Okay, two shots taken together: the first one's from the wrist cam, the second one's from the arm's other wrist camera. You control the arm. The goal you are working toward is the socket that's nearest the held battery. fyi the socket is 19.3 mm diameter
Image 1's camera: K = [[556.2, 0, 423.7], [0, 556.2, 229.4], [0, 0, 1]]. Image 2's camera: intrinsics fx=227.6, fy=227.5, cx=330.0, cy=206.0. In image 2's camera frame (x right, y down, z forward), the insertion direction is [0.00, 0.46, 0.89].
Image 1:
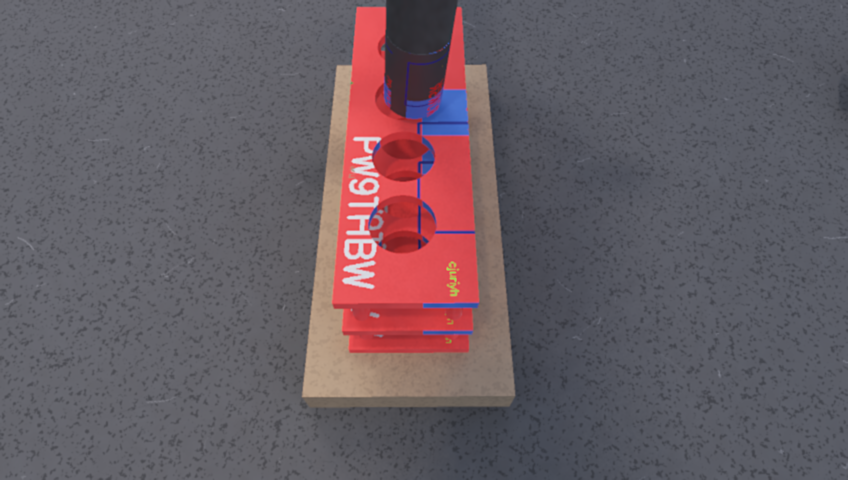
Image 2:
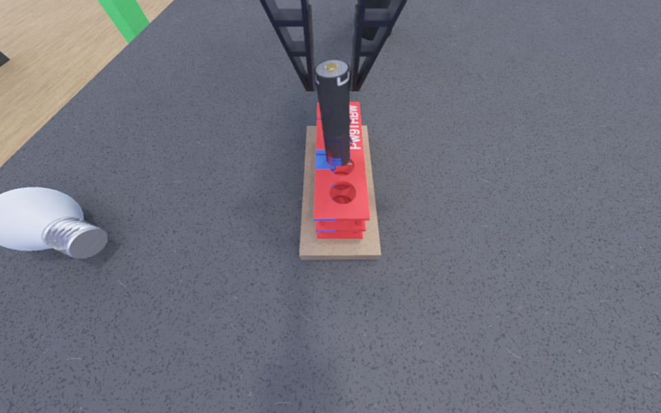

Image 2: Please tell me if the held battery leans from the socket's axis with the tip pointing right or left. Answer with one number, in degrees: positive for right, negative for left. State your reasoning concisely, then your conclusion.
Tip at (338, 157)
50 mm back along its center line: (333, 95)
If it were straight, that would be at (340, 99)
The difference has a component of 7.5 px left
At about 1.76 px/mm, that's 7.5 / 1.76 = 4.3 mm
Its top leans asin(4.3 / 50) = 5° that way, so its tip points right
Answer: 5

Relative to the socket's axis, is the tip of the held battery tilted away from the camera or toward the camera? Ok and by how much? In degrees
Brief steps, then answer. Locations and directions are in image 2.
If it were straight, the held battery would be seen about 40° from end-on
It's seen about 44° from end-on
Its top leans 44 - 40 = 4° away from the camera, so its tip points toward the camera
Answer: toward, 4°

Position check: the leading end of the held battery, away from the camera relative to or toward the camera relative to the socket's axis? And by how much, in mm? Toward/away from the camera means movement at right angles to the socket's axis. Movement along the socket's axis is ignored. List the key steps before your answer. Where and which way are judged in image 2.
Image 2: tip at (338, 157), socket at (341, 165)
Image 1: tip at (412, 96), socket at (404, 97)
Let g be the gap along the axis, d the offset away from image 2's camera, and s the offset to the right in image 2
s ≈ -3.1 mm
In image 2 it looks 5.5 mm out along the axis: 0.62 g + 0.79 d + 0.01 s = 5.5
In image 1 it looks 0.4 mm out along the axis: 0.7 g - 0.71 d + 0.08 s = 0.4
Solving: g = 4.5 mm, d = 3.5 mm
Answer: away, 3.5 mm
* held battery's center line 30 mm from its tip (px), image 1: (419, 22)
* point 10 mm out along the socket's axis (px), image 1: (403, 74)
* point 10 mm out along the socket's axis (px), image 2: (342, 156)
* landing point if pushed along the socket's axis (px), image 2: (338, 161)
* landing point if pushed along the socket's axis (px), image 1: (413, 106)

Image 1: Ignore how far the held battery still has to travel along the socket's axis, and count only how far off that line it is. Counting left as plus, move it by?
2.7 mm

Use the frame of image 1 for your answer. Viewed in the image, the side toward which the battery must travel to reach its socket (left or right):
Left
